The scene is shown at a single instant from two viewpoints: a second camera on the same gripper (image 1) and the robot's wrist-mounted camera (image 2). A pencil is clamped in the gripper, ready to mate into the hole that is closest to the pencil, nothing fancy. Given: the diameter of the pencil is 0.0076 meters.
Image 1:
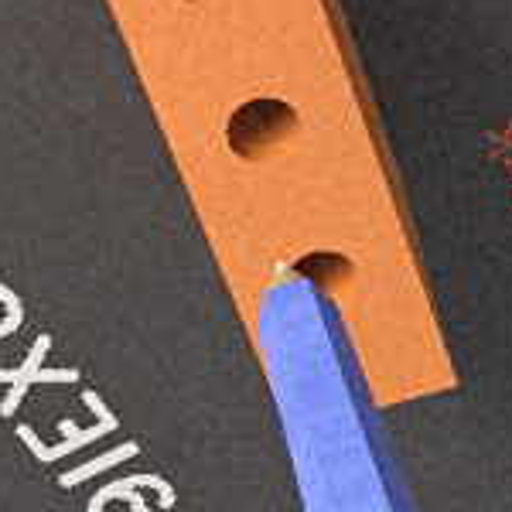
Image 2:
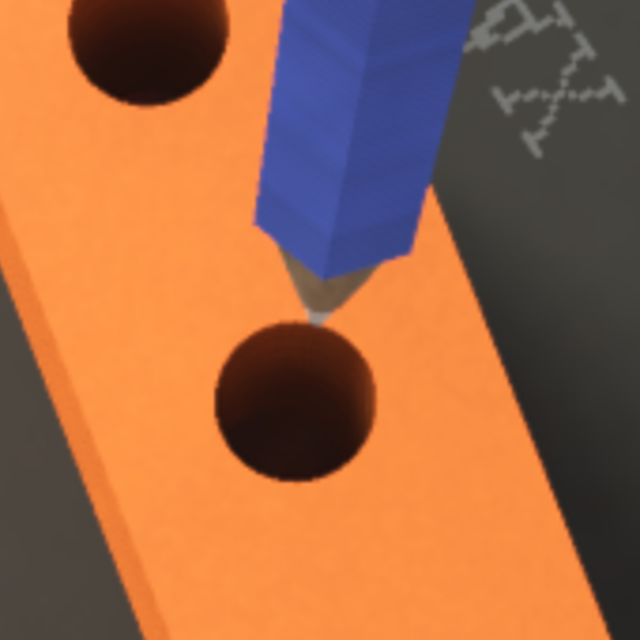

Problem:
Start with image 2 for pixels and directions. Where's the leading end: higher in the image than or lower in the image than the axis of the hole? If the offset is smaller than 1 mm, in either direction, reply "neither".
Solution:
neither
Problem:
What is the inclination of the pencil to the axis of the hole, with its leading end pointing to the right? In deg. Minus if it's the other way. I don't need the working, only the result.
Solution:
-2
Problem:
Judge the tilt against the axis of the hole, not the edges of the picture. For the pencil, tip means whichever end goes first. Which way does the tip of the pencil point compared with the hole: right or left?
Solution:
Left
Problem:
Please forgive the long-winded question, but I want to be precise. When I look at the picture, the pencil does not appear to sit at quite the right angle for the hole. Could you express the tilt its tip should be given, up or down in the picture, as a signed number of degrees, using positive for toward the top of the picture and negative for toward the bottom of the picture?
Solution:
+12°
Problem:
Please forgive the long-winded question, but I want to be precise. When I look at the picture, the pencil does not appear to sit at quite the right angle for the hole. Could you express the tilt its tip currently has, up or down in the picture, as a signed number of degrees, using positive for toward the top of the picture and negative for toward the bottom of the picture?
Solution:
-12°
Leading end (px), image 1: [281, 265]
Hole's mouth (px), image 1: [264, 131]
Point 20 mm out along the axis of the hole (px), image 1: [277, 224]
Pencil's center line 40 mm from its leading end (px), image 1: [341, 452]
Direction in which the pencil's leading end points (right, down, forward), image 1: [0.02, -0.28, 0.96]
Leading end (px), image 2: [317, 317]
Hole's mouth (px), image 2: [295, 401]
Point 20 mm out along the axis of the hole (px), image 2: [312, 334]
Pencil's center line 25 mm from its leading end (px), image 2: [368, 57]
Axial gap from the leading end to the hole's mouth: 27 mm
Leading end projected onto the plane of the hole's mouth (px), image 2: [293, 411]
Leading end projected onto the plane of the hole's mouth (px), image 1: [263, 135]
